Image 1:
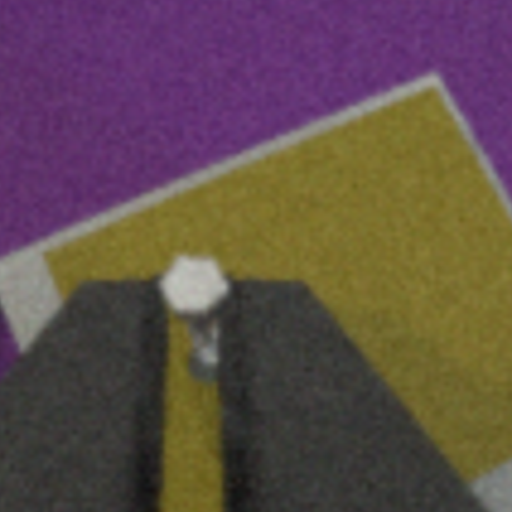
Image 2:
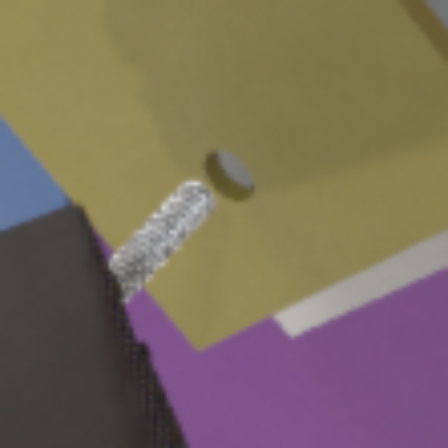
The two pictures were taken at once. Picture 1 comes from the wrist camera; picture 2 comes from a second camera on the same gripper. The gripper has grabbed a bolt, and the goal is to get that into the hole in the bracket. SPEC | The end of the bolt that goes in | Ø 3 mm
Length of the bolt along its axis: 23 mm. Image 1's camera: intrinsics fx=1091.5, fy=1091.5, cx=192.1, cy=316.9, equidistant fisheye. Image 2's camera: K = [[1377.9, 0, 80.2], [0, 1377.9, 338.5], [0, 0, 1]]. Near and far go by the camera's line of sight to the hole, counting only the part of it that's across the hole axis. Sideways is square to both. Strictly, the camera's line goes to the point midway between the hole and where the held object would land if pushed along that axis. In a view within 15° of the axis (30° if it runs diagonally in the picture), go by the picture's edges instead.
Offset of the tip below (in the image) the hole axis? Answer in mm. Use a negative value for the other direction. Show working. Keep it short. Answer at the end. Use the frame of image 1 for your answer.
Tip at [211, 352], hole at [208, 361]
Gap along the axis ≈ 3.2 mm
Pushed straight in, it lands at [211, 359]
Its miss has a component of 1.9 px up in the image
Scale that way ≈ 9.44 px/mm
Offset = 1.9 / 9.44 = 0.2 mm
Answer: -0.2

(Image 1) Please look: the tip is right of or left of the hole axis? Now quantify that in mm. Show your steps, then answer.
Tip at [211, 352], hole at [208, 361]
Gap along the axis ≈ 3.2 mm
Pushed straight in, it lands at [211, 359]
Its miss has a component of 3.3 px right
Scale that way ≈ 9.69 px/mm
Offset = 3.3 / 9.69 = 0.3 mm
Answer: 0.3 mm right
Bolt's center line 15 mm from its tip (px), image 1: [200, 311]
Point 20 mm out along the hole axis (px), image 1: [204, 308]
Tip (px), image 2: [200, 195]
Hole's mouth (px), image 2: [228, 176]
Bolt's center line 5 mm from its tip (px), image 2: [161, 235]
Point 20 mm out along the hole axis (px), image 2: [60, 334]
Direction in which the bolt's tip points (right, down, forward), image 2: [0.60, -0.64, 0.48]
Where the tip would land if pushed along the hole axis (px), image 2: [225, 172]
